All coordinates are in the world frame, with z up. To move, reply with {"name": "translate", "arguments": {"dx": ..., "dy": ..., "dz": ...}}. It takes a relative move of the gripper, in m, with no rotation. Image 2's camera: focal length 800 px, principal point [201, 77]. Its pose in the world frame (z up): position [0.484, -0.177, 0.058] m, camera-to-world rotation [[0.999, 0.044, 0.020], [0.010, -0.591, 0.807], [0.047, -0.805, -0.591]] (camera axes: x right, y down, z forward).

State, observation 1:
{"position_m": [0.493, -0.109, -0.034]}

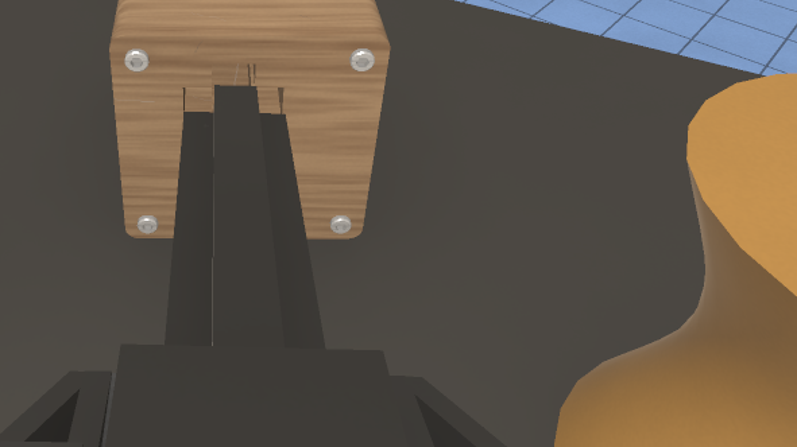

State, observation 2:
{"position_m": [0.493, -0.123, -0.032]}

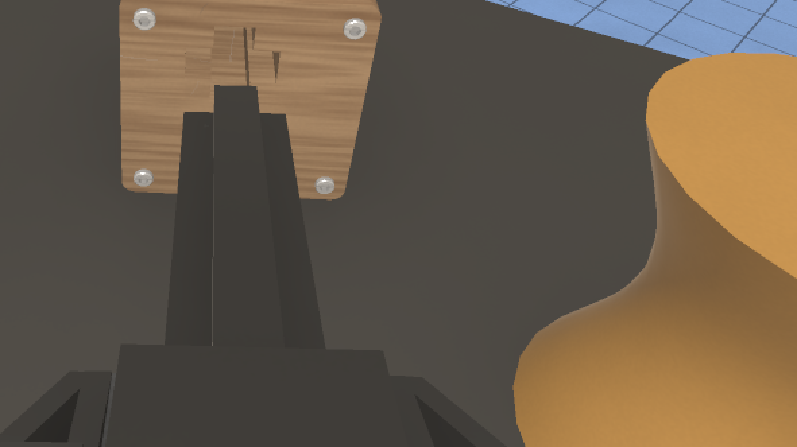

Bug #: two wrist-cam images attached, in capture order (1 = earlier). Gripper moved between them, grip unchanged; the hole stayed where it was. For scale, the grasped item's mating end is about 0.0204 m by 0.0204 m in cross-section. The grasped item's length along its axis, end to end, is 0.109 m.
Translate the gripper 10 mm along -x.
{"name": "translate", "arguments": {"dx": -0.010, "dy": 0.000, "dz": 0.000}}
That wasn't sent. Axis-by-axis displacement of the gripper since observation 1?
[0.000, -0.014, 0.002]
